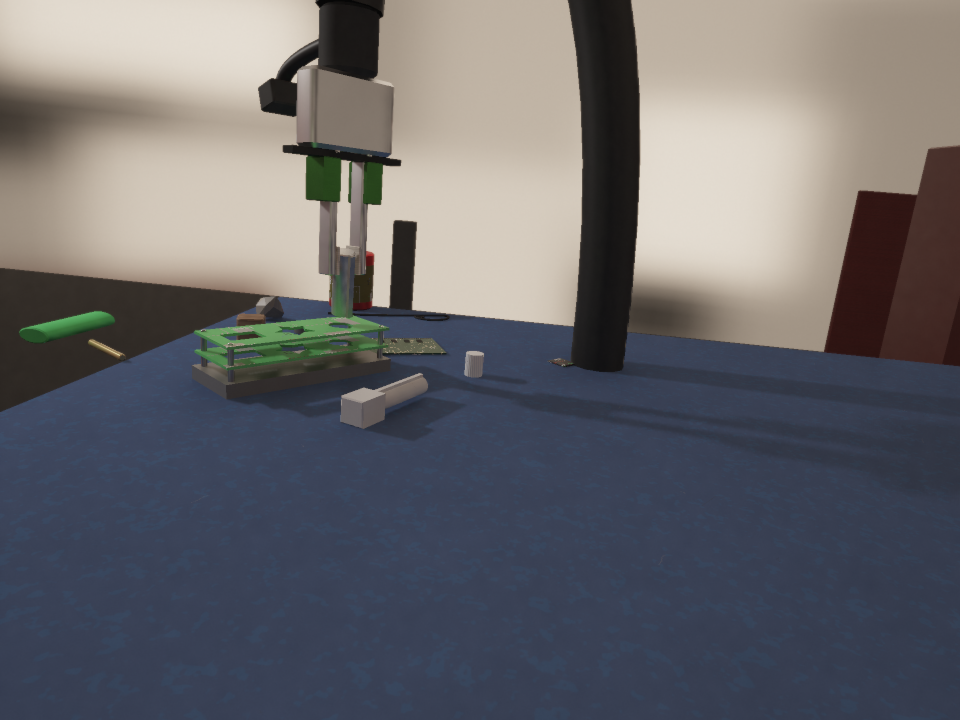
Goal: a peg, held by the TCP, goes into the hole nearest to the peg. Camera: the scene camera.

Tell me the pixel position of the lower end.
[341, 313]
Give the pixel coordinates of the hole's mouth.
[340, 325]
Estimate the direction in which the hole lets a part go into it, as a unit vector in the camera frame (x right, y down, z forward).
[-0.08, 0.96, 0.25]
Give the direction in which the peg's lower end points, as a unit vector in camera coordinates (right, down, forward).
[-0.13, 0.88, 0.46]
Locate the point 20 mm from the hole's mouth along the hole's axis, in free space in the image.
[341, 303]
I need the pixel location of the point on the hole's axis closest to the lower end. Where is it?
[341, 315]
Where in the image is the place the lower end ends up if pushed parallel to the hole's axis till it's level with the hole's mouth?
[341, 323]
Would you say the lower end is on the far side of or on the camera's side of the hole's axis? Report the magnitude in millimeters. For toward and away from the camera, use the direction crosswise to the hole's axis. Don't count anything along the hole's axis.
Hard to tell from this view: probably between 3 mm to the far side and 20 mm to the far side. I'd look again from closer, or from another side.
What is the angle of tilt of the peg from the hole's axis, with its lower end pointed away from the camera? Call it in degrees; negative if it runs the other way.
13
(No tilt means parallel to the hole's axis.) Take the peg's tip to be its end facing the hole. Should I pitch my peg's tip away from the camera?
No.
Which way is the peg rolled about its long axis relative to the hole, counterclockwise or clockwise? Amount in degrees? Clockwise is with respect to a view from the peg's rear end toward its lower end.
counterclockwise, 3°
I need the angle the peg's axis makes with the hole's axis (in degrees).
14°
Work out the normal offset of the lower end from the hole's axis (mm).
7 mm
